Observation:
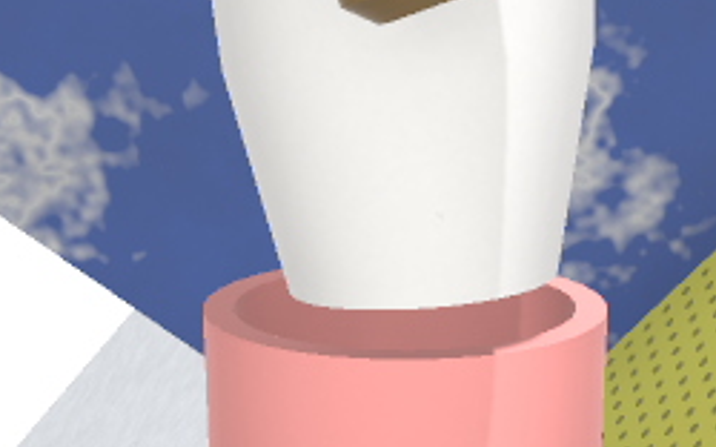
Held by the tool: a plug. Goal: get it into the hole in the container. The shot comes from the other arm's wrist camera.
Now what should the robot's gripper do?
Swing the plug's back end 4° right and 2° towards the camera, pivoting on its leading end. Move the plug 1.6 mm left and 6.7 mm away from the camera. Then guide it straight in.
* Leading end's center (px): (422, 279)
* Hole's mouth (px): (404, 303)
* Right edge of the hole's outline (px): (575, 304)
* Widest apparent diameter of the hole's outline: 342 px
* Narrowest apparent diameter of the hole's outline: 85 px
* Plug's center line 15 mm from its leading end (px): (410, 98)
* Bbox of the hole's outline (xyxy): [234, 265, 576, 350]
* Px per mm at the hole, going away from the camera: 2.8
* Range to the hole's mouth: 15.9 cm
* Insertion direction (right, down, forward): [0.00, 0.93, 0.37]
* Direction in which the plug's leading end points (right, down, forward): [0.07, 0.94, 0.34]
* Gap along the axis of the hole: 3.8 mm
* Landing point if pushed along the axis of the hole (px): (422, 323)
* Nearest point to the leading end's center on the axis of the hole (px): (404, 261)
